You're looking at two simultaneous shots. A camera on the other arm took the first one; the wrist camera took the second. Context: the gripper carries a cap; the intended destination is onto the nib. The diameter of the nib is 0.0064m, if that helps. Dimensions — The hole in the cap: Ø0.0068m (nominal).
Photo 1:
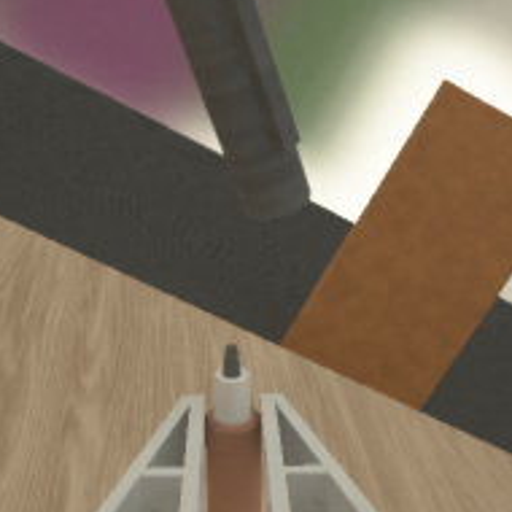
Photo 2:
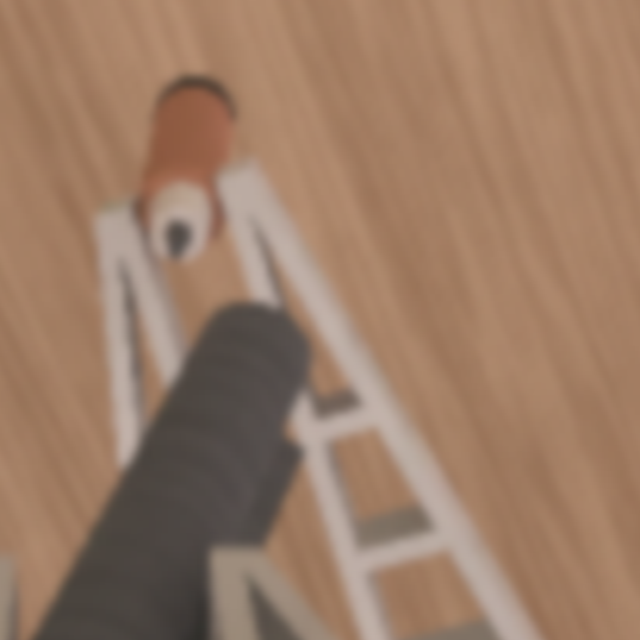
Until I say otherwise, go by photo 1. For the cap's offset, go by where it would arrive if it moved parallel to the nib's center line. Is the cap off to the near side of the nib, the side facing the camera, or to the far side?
near
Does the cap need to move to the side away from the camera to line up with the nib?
Yes
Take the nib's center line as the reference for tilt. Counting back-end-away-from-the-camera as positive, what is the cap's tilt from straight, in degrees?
-7.6 degrees
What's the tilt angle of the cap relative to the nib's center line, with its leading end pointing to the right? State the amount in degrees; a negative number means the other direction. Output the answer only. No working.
18.0
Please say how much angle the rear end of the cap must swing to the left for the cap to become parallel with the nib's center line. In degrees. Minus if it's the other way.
-18.0
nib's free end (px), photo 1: [231, 346]
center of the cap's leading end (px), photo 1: [278, 203]
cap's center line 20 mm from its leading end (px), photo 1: [235, 81]
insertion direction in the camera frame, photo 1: [0.03, 0.93, 0.37]
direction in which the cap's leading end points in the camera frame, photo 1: [0.34, 0.82, 0.46]
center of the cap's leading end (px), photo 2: [257, 348]
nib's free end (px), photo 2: [176, 250]
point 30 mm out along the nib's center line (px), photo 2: [161, 359]
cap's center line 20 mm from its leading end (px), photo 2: [190, 480]
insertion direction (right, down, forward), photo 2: [0.07, -0.32, 0.94]
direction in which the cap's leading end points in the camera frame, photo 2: [0.33, -0.50, 0.80]
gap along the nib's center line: 25.3 mm
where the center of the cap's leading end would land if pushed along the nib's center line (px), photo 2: [258, 257]
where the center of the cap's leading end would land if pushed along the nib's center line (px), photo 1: [278, 354]
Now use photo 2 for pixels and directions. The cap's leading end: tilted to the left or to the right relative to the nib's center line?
right
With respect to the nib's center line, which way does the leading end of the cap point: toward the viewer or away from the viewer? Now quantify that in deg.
13.5° toward
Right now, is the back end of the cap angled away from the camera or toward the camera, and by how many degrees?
Away from the camera, 13.5 degrees
